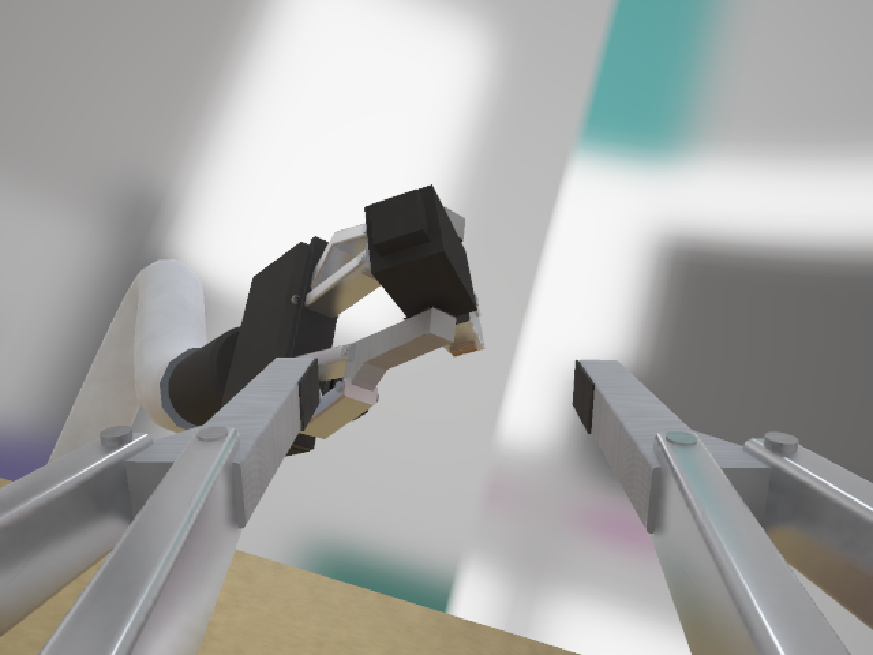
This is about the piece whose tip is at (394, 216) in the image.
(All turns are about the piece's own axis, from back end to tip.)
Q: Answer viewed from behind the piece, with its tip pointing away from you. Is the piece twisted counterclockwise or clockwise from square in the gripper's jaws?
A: clockwise
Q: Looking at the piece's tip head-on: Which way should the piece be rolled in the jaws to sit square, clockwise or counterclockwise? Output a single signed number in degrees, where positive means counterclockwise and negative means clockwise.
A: -14
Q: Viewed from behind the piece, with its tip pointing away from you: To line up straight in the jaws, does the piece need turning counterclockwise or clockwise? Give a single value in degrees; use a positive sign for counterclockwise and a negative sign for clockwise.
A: 14
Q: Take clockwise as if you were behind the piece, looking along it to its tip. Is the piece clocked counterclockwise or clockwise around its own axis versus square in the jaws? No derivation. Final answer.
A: clockwise
